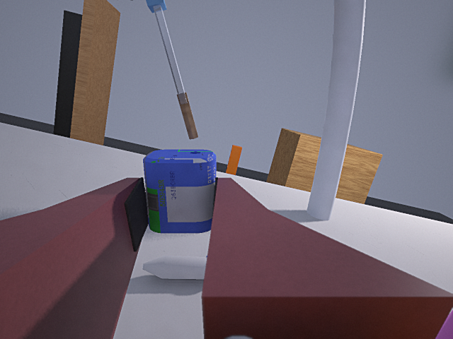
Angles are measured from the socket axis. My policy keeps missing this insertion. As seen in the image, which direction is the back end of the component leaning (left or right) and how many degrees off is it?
Left, 13 degrees
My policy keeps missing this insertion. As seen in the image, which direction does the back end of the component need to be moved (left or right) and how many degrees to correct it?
Right, 13 degrees
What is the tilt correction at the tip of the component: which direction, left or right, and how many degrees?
Left, 13°
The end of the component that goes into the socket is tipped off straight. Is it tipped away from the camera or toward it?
away
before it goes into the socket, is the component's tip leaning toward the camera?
no
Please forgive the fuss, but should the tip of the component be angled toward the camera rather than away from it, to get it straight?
Yes
